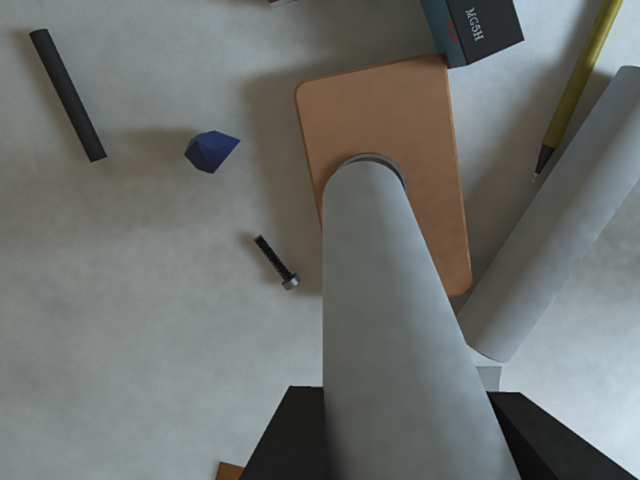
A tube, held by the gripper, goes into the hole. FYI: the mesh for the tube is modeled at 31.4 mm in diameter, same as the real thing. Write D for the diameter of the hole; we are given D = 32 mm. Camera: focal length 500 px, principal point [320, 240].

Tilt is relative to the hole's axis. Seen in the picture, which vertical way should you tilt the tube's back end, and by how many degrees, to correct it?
Up, 10°
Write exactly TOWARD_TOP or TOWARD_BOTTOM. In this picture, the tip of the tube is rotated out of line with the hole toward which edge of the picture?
TOWARD_TOP
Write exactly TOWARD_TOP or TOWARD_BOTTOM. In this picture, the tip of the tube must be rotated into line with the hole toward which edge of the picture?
TOWARD_BOTTOM
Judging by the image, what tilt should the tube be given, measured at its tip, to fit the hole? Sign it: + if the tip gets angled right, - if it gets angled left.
2°
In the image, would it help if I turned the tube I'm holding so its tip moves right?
Yes
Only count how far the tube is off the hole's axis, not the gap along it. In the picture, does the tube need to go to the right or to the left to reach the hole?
It needs to go to the right.
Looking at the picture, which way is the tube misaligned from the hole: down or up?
Up
